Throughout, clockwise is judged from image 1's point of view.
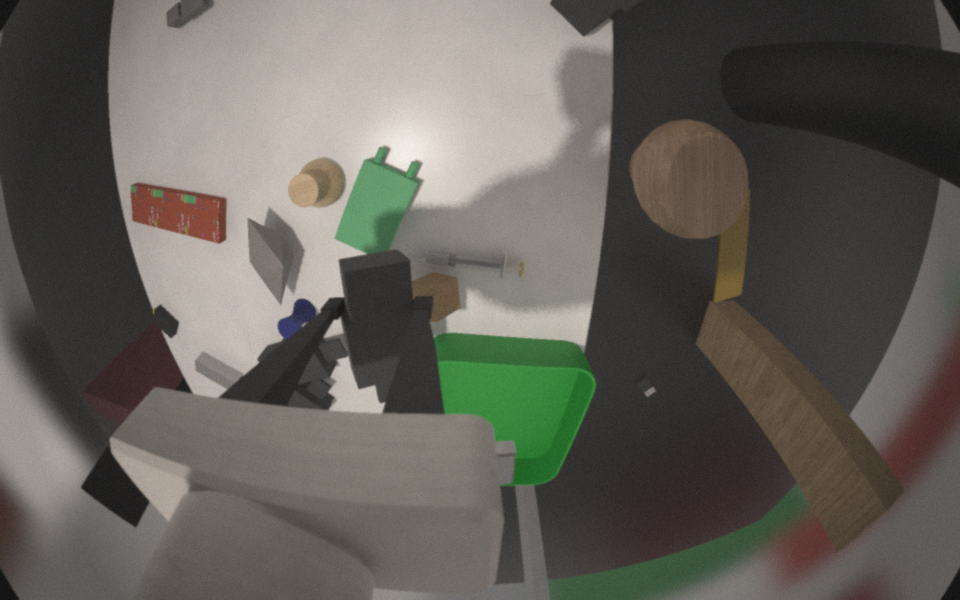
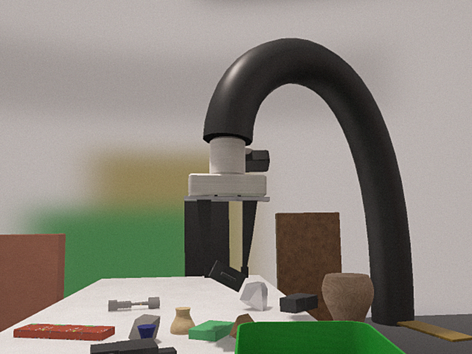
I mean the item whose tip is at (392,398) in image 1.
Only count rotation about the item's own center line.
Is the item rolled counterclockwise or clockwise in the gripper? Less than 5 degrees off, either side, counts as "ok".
Counterclockwise
